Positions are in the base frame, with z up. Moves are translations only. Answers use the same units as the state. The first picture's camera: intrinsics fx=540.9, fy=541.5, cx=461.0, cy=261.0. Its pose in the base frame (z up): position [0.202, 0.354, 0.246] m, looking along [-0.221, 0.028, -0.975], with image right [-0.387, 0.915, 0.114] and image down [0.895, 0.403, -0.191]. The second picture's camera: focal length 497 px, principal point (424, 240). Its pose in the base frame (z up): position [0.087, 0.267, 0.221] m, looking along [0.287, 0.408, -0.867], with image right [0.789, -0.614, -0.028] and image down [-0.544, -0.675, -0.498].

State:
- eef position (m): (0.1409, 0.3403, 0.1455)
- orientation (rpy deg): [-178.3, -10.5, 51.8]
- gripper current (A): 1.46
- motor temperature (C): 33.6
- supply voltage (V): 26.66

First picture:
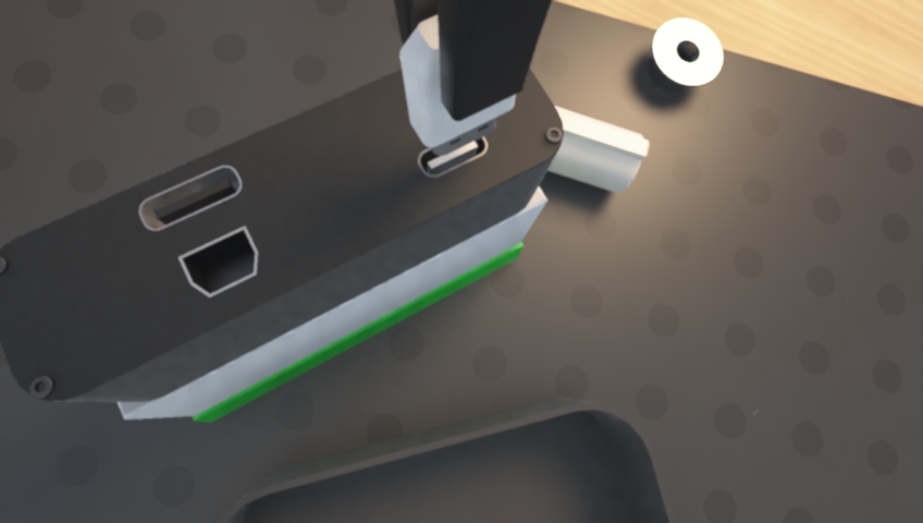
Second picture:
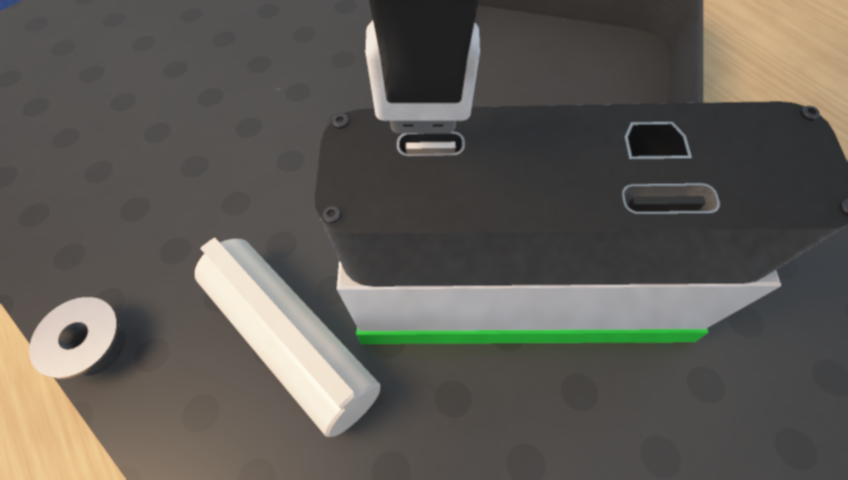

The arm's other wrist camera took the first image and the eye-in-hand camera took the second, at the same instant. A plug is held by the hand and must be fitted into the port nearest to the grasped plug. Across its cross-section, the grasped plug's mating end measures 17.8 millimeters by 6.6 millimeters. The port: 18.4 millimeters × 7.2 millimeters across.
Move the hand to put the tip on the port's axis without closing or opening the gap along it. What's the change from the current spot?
(0.0015, -0.0013, 0.0000)
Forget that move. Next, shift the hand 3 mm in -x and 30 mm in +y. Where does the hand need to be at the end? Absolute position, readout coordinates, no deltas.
(0.1379, 0.3703, 0.1455)
